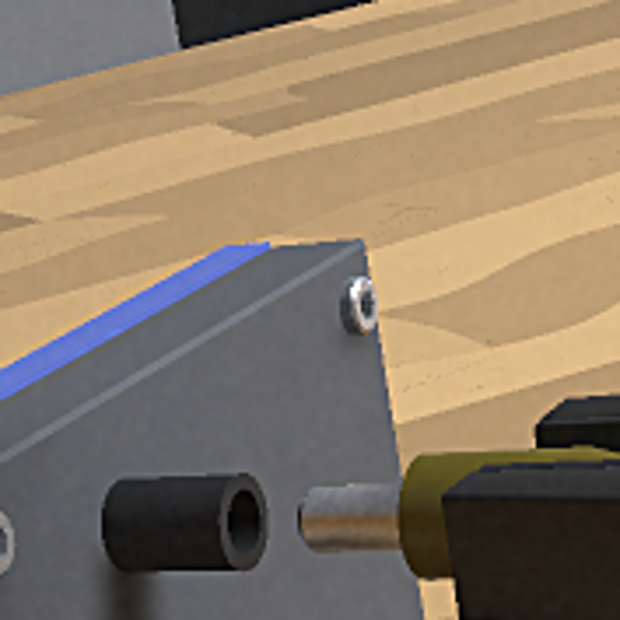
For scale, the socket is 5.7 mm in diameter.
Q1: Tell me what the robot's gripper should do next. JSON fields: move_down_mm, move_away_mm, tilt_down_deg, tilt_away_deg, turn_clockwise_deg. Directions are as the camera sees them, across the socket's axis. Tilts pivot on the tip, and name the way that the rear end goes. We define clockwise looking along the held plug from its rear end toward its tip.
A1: {"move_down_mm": 0.0, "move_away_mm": 0.0, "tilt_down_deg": 0, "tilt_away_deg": 0, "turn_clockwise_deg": 0}
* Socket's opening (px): [243, 522]
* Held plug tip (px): [308, 520]
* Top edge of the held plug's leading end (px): [308, 497]
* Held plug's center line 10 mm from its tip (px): [414, 517]
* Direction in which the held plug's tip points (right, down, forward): [-0.85, -0.06, 0.52]
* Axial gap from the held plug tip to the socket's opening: 6.3 mm
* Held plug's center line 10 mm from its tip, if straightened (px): [414, 517]
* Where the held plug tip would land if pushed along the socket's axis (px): [243, 521]
